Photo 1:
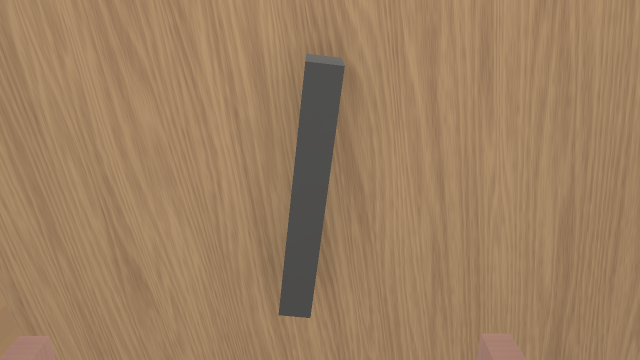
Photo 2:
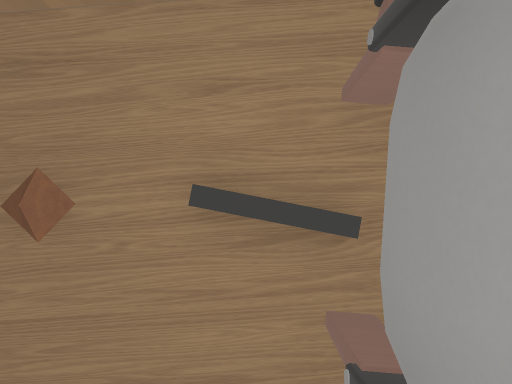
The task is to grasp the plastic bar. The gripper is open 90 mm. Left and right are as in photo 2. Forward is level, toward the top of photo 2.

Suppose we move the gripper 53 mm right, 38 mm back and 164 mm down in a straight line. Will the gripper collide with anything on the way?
No.
